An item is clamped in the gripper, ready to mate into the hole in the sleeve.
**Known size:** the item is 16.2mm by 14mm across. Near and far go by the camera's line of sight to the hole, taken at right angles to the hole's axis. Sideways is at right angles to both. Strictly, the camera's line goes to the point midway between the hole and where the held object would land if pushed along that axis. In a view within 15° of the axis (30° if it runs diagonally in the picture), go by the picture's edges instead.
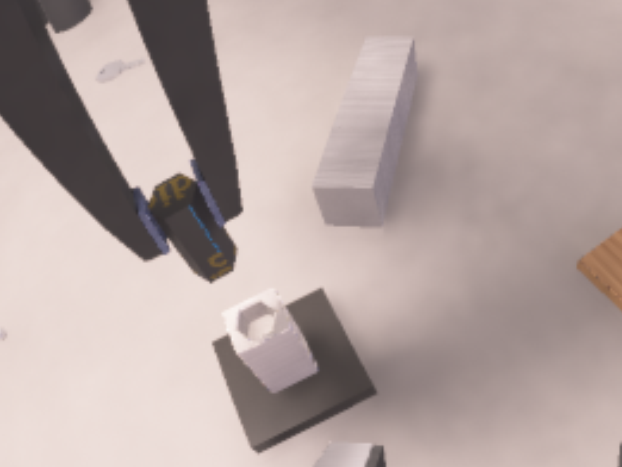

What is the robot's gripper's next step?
Twist the item 2 deg clockwise, as seen from its upper end. Then push it straight in.
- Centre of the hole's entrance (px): (255,319)
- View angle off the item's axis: 42 deg
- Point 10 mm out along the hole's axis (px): (245,306)
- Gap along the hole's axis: 37.8 mm
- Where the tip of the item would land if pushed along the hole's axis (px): (255,319)
